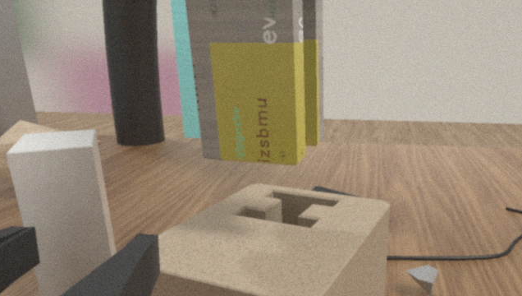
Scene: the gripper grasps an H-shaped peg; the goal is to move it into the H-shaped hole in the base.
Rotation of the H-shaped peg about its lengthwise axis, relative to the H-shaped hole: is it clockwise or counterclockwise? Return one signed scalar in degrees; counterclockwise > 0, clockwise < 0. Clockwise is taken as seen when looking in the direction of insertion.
7
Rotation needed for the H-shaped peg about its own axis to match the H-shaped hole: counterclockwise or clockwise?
clockwise
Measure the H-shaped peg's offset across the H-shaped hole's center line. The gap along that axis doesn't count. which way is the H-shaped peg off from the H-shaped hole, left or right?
left
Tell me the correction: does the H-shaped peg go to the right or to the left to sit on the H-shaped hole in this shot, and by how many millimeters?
To the right, 8.6 millimeters
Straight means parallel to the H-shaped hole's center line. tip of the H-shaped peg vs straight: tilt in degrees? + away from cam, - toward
+2°
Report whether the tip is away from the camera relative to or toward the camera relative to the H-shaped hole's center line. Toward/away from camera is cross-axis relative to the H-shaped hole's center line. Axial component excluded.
toward
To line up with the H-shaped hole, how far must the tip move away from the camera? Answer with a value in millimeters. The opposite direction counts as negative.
21.0
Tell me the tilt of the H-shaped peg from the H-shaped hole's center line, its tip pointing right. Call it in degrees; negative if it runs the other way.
1
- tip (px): [267, 149]
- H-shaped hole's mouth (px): [289, 206]
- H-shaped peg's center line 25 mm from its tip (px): [264, 85]
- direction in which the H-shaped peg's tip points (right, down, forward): [0.01, 0.93, 0.38]
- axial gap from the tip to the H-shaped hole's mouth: 32.2 mm
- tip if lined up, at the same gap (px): [287, 138]
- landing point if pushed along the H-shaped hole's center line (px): [270, 224]
